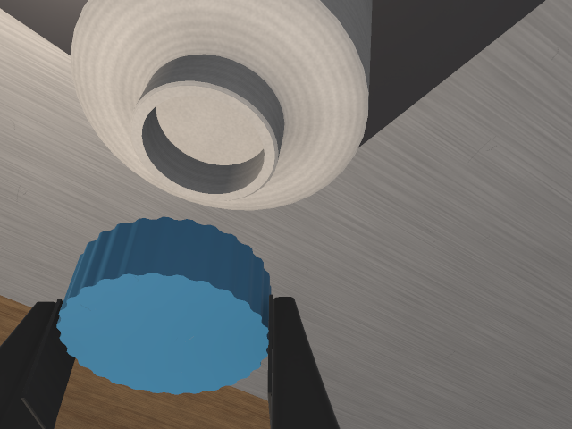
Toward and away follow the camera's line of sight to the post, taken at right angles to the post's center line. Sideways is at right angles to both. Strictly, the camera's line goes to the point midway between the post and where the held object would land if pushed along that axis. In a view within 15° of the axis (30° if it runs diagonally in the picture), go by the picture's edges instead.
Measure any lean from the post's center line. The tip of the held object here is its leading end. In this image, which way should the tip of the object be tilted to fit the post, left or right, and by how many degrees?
Right, 6.2 degrees
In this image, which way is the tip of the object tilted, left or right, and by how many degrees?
Left, 6.2 degrees
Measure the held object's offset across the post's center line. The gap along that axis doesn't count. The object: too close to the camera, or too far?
Too far
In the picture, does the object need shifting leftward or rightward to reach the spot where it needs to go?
It needs shifting leftward.
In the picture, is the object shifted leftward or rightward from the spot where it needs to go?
It's shifted rightward.
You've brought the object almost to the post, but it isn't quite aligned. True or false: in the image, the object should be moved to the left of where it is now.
True
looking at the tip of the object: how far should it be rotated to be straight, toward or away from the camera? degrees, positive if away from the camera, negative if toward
-5.4°
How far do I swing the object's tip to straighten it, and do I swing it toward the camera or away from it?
5.4°, toward the camera
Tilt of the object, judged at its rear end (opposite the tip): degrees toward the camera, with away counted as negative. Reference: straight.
5.4°
